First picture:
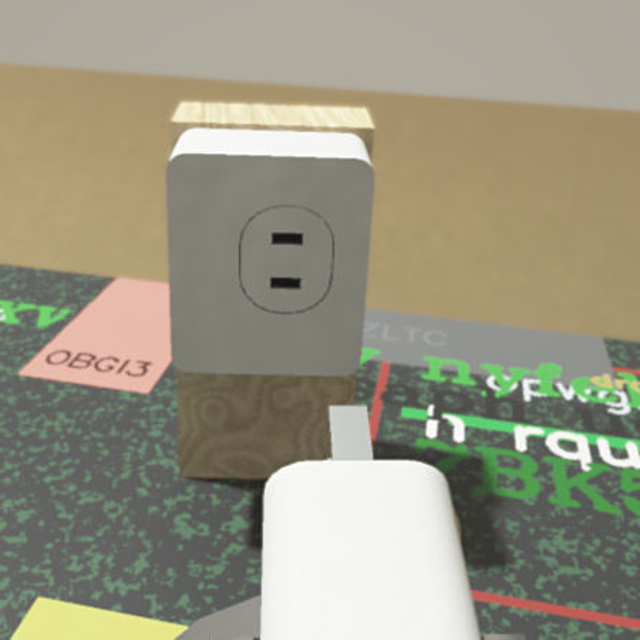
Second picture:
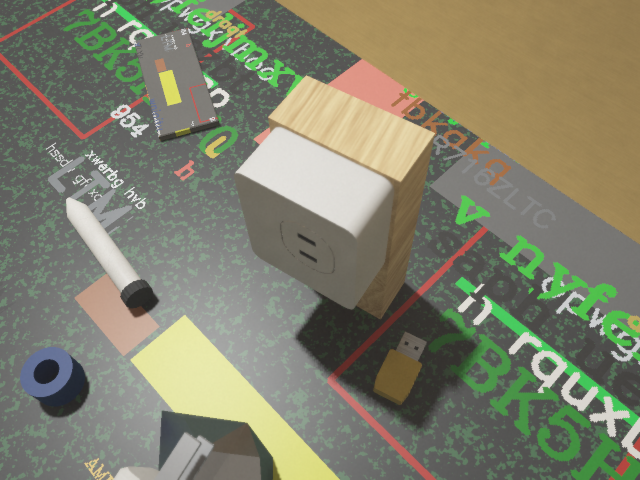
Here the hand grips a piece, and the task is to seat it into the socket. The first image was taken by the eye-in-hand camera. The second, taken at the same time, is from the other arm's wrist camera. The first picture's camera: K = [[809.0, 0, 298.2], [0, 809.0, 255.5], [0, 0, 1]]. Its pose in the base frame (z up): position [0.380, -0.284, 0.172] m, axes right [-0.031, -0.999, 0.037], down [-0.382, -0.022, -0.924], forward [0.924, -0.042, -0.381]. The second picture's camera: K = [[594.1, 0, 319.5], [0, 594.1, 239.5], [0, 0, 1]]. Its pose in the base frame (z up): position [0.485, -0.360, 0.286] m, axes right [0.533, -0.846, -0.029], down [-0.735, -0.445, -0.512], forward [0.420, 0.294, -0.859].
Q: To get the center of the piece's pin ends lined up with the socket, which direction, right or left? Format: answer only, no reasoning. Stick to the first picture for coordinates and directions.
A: left

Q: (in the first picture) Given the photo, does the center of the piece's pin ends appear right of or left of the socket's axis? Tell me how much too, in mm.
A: right, 10 mm

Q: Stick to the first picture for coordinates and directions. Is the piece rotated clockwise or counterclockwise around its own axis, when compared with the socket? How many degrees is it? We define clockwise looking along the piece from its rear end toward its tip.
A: counterclockwise, 2°

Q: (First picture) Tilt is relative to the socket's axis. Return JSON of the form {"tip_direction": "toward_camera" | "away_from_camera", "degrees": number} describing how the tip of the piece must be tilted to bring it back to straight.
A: {"tip_direction": "away_from_camera", "degrees": 11}

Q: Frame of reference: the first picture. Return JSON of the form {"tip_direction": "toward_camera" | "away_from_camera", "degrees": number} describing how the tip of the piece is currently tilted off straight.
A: {"tip_direction": "toward_camera", "degrees": 11}

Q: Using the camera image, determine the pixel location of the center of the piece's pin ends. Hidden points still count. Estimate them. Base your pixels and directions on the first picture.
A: (346, 434)

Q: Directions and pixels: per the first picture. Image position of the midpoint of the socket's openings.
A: (286, 261)

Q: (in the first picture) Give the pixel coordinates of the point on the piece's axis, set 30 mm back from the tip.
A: (359, 588)

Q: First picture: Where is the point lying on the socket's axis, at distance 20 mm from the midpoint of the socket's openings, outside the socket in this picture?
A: (286, 293)

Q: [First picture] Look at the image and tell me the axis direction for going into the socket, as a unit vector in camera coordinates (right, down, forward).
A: [-0.02, -0.38, 0.92]

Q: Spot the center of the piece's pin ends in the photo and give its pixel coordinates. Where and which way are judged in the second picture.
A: (200, 438)

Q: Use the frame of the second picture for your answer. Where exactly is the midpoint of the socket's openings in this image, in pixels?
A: (307, 248)

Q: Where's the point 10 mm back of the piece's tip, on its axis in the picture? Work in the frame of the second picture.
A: (182, 466)

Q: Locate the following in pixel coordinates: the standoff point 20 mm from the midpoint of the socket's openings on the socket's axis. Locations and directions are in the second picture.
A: (277, 288)

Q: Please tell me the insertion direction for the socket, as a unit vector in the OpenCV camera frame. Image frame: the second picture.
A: [0.55, -0.73, 0.42]

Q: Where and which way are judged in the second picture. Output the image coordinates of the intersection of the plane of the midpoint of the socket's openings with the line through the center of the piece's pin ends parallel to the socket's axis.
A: (329, 260)

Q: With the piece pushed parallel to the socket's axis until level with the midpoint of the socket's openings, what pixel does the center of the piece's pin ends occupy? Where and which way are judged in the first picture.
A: (325, 261)

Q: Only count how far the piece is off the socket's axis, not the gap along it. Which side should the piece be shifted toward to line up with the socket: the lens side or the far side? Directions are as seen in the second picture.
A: the far side
